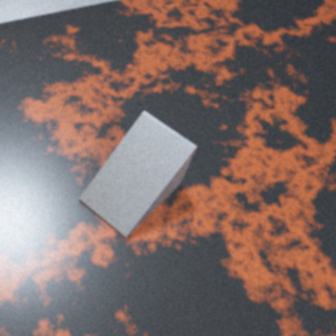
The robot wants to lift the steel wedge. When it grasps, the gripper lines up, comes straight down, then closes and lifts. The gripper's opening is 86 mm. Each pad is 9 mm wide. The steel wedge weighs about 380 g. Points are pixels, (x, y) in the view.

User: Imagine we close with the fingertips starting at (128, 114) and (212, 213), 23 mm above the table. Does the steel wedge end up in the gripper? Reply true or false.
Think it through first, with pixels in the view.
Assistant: Way in: clear.
The fingers overlap it by 16 mm from their tips.
Width at the pads: 40 mm
Once gripped, the pads press on it about 5° from head-on.
Weight: about 380 g
Center of mass: (141, 172), 16 mm horizontally from the middle of where it's gripped
The pads can hold that.
Answer: true
